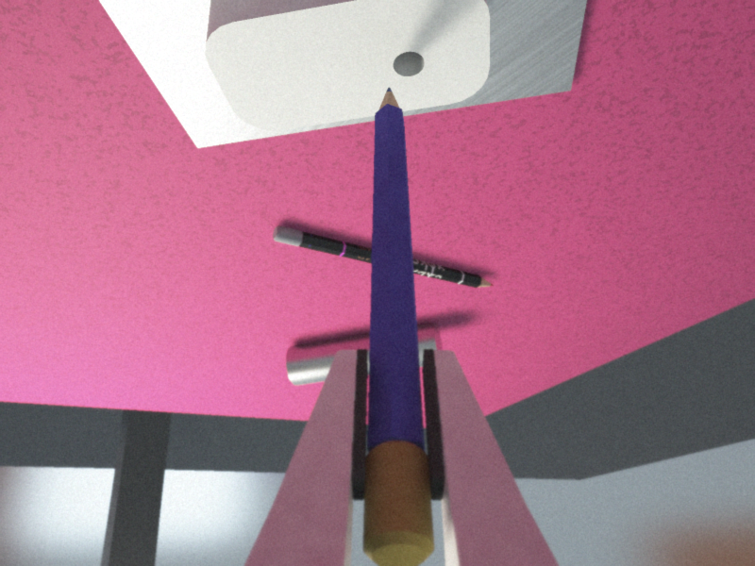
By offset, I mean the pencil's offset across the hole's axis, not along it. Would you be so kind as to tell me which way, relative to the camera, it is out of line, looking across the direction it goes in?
Away from the camera
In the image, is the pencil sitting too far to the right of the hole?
No
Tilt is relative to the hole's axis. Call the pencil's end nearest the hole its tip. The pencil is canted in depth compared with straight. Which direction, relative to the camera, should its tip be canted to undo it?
Toward the camera
